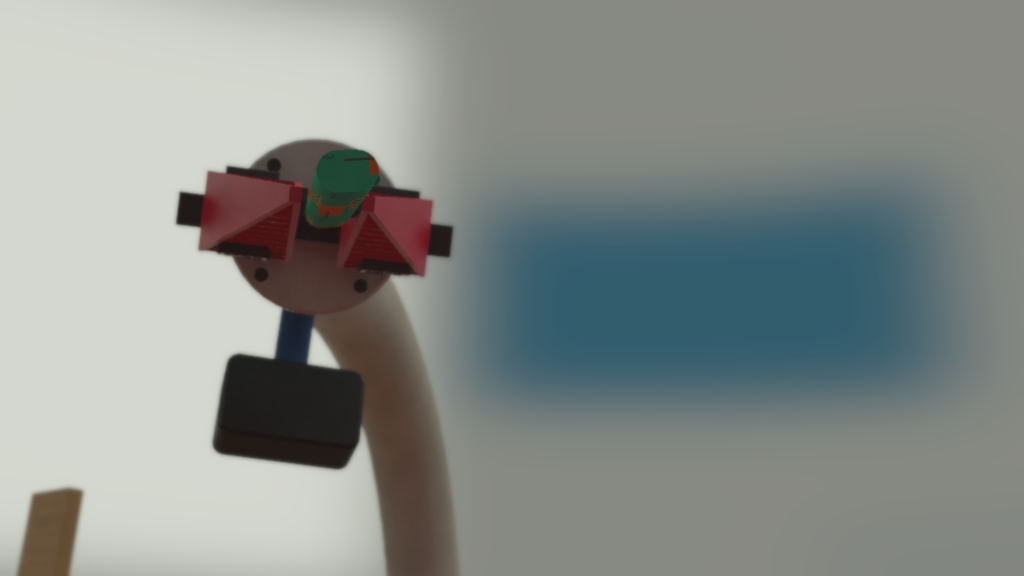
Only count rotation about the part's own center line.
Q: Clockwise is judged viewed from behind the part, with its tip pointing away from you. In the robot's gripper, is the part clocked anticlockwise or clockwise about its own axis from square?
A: Clockwise

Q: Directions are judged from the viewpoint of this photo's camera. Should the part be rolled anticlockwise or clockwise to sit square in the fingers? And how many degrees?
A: 11° clockwise

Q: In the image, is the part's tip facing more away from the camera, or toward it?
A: Toward

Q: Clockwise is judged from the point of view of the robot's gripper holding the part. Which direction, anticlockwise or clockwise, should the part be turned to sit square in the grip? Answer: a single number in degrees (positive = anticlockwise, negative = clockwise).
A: 11
